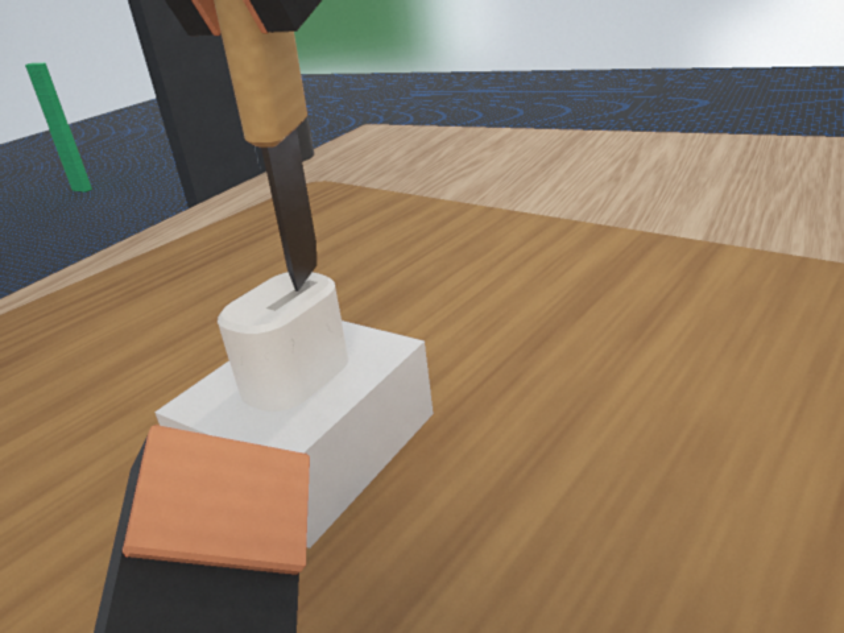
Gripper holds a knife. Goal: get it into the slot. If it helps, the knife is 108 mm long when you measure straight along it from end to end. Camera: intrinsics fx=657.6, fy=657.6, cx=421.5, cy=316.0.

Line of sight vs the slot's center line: 64.3°
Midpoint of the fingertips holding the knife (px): (261, 11)

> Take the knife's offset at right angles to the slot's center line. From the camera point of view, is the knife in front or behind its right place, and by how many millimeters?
Behind, 4.4 mm

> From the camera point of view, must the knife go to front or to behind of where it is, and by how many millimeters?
To front, 4.4 mm

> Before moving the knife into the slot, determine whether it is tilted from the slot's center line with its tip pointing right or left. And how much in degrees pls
Left, 0.8°

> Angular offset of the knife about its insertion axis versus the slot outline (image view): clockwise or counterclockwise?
counterclockwise

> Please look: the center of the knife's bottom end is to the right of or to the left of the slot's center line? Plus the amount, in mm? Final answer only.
Right, 5.1 mm

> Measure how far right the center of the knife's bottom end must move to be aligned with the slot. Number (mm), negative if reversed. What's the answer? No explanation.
-5.1
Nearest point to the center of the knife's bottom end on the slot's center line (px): (291, 287)

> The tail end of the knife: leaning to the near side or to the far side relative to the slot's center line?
Near side

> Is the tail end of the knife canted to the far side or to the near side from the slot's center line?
Near side
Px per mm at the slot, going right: 3.4
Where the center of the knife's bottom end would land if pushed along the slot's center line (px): (308, 285)
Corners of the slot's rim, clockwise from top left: (265, 308), (308, 280), (318, 282), (275, 311)
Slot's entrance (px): (292, 294)

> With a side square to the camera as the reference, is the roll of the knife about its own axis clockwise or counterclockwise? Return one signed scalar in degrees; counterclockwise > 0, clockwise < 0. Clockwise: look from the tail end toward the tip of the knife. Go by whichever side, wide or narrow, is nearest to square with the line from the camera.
-29.1
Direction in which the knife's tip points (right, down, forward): [0.06, 0.80, 0.59]
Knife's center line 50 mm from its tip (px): (275, 116)
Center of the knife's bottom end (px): (306, 278)
